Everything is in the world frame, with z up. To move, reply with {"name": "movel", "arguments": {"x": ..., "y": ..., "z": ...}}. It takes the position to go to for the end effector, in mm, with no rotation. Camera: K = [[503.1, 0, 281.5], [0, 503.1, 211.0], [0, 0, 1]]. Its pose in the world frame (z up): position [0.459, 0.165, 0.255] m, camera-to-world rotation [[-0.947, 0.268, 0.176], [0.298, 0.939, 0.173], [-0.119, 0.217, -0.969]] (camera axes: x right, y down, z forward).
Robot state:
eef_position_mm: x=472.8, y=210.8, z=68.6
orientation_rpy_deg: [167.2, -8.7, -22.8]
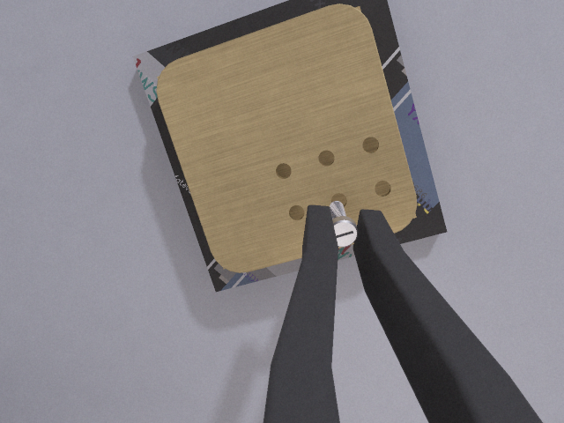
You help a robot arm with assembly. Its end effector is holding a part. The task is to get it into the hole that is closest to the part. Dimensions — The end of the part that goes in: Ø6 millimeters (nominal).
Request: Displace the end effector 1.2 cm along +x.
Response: {"name": "movel", "arguments": {"x": 484.8, "y": 210.8, "z": 68.6}}

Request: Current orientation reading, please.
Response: [167.2, -8.7, -22.8]
